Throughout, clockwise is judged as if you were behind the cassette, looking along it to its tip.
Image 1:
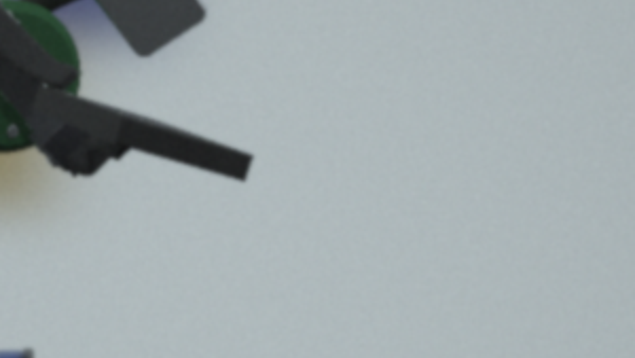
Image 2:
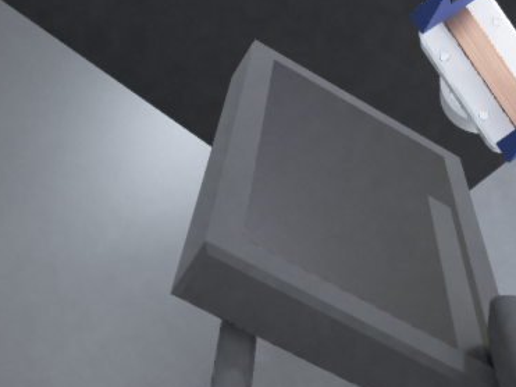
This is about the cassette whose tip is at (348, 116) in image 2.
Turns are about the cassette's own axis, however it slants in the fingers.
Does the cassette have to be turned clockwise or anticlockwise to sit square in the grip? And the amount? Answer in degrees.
31.6° anticlockwise
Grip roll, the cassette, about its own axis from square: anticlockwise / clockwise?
clockwise
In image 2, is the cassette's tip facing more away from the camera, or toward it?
away
